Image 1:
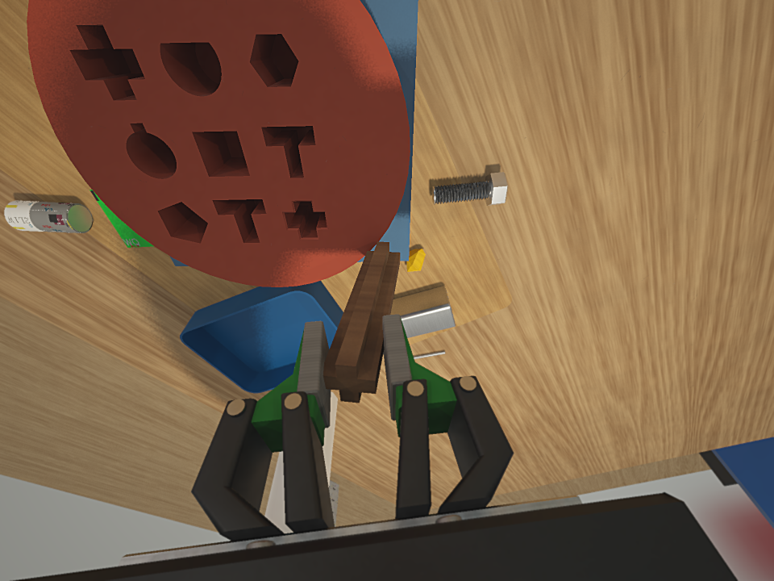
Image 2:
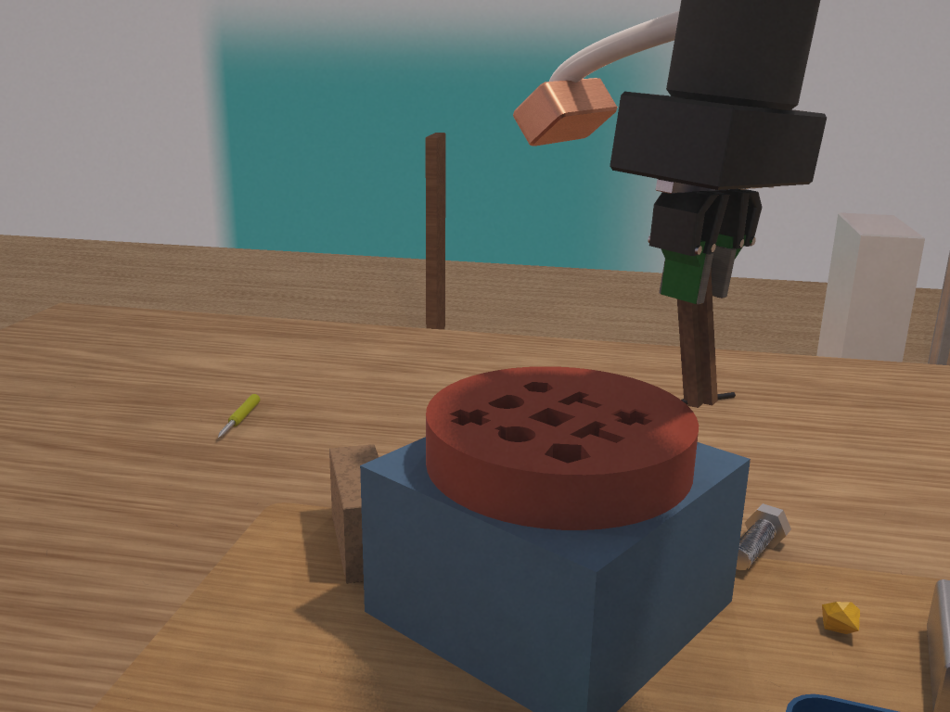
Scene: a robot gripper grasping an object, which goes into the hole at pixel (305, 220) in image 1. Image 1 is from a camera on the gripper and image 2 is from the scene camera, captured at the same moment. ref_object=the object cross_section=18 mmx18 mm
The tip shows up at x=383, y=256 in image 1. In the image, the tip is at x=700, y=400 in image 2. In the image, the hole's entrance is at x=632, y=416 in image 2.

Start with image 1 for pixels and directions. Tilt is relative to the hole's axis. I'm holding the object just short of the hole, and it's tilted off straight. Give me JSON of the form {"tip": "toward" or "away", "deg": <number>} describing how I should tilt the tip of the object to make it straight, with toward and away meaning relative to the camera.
{"tip": "toward", "deg": 3}
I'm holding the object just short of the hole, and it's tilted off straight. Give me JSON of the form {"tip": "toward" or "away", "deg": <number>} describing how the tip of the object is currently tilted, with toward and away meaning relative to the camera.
{"tip": "away", "deg": 3}
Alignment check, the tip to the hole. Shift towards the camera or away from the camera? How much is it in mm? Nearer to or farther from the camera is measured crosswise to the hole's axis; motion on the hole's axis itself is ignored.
10.9 mm towards
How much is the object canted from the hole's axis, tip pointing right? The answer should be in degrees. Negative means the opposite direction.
+9
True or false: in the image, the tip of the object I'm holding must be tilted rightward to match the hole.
False
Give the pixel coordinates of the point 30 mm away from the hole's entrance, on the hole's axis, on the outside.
x=293, y=253
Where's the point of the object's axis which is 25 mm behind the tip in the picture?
x=376, y=281
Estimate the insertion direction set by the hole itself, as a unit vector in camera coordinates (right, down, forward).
[-0.02, -0.64, 0.77]
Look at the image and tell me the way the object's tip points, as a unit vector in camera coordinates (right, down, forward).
[0.13, -0.56, 0.82]
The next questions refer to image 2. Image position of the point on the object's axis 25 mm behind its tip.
x=698, y=360
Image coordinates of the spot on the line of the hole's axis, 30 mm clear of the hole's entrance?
x=636, y=366
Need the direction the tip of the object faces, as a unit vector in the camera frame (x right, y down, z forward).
[0.15, 0.91, 0.38]
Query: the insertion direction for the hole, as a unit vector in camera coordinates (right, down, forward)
[-0.02, 0.94, 0.34]
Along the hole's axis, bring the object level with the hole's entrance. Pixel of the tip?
x=700, y=406
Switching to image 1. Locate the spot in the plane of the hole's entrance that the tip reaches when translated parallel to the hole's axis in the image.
x=383, y=253
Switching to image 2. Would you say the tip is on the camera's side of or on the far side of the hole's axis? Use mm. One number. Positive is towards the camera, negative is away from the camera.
-25.3
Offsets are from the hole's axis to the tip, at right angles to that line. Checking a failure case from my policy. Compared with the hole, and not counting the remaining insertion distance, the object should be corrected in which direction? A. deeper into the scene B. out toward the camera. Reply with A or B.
B
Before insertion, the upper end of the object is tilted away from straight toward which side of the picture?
Left
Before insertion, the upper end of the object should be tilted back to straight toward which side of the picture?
Right
